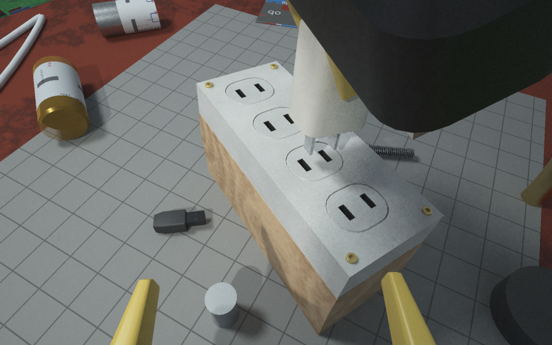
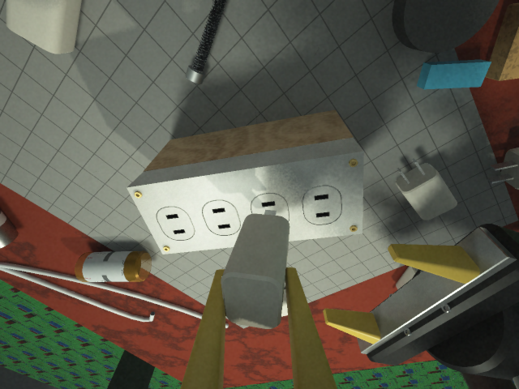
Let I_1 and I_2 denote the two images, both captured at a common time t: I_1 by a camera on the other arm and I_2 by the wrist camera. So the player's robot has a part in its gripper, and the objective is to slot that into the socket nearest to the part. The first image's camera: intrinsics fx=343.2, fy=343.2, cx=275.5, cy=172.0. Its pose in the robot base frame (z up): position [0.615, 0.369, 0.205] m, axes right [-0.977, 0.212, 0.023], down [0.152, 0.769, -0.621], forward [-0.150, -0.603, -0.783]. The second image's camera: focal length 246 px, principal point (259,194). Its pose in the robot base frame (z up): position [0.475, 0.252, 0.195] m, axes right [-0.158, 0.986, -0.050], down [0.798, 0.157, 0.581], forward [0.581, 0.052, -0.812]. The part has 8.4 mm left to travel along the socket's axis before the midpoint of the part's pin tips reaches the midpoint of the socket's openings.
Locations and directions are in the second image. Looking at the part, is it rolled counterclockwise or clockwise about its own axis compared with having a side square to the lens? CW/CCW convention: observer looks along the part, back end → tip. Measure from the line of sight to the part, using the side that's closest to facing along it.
Counterclockwise
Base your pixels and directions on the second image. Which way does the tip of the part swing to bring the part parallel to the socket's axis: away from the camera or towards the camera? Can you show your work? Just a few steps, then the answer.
If it were straight, the part would be seen about 37° from end-on
It's seen about 36° from end-on
Its back end leans 37 - 36 = 1° towards the camera, so its tip points away from the camera
Final answer: Towards
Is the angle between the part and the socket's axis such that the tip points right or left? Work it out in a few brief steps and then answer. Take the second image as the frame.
Tip at (270,220)
50 mm back along its center line: (254,289)
If it were straight, that would be at (267,294)
The difference has a component of 13.4 px left
At about 2.44 px/mm, that's 13.4 / 2.44 = 5.5 mm
Its back end leans asin(5.5 / 50) = 6° that way, so its tip points right
Final answer: Right
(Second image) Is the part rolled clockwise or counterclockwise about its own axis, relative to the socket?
Clockwise
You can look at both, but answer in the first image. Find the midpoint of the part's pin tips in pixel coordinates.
(319,148)
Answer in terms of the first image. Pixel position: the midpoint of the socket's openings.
(314,160)
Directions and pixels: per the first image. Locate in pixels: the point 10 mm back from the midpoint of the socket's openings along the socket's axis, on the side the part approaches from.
(318,145)
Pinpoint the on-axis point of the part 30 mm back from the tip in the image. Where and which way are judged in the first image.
(331,91)
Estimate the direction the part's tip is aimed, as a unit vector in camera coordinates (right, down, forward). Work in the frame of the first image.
[-0.08, 0.73, 0.68]
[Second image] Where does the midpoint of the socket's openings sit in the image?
(270,212)
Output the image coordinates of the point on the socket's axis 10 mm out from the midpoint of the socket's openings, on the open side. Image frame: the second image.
(269,222)
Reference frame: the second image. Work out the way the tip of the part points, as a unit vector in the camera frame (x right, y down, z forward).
[0.17, -0.48, 0.86]
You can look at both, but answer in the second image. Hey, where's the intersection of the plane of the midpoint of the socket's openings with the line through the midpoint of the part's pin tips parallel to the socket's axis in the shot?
(271,211)
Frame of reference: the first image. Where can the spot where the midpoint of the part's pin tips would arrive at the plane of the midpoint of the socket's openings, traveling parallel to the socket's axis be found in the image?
(316,160)
